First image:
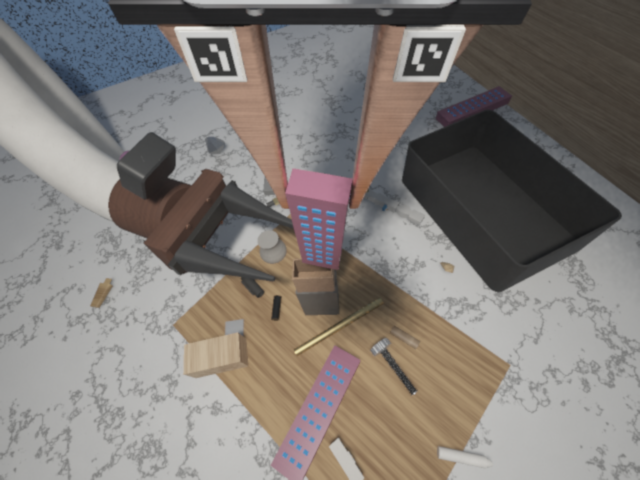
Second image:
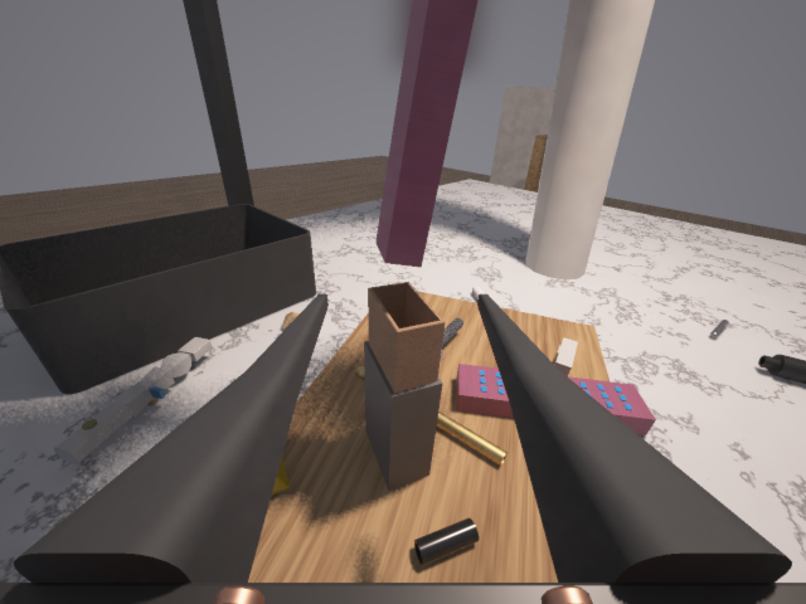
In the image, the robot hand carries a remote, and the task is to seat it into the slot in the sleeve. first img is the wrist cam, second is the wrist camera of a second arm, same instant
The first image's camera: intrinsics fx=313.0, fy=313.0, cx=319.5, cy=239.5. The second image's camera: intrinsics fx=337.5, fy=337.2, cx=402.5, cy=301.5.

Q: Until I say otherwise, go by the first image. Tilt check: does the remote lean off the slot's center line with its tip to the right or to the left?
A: Left

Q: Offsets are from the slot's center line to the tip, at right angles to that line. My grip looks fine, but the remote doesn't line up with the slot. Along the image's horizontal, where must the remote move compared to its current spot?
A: To the left of it.

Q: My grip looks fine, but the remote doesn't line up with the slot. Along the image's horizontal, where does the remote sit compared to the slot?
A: To the right of it.

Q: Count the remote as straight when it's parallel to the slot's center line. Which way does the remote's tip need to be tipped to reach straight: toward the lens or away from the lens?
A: Toward the lens, by 11.0°.

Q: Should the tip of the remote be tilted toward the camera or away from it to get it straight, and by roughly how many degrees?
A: Toward the camera, 11.0°

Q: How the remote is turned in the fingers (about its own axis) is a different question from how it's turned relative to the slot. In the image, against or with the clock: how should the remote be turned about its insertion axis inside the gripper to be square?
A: against the clock

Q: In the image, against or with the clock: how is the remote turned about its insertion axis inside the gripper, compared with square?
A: with the clock

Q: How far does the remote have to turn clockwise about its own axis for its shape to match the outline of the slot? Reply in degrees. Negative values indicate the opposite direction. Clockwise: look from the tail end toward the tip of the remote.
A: -12.6

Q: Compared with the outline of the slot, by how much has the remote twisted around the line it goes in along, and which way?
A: Clockwise, 12.6°.

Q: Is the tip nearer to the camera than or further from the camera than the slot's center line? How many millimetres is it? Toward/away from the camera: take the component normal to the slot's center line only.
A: Nearer, 2.4 mm
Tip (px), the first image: [321, 258]
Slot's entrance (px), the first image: [312, 267]
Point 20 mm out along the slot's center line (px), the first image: [309, 258]
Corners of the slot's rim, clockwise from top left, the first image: [294, 259], [330, 258], [331, 276], [293, 277]
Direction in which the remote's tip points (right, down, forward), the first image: [0.02, 0.35, 0.94]
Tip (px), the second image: [396, 254]
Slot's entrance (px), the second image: [403, 303]
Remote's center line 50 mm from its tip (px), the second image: [418, 131]
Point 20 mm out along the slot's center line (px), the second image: [405, 262]
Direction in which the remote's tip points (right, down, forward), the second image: [-0.18, 0.91, 0.38]
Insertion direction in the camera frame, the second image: [-0.04, 0.86, 0.51]
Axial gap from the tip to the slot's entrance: 19.5 mm
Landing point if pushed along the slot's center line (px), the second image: [395, 291]
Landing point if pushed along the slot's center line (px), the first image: [323, 267]
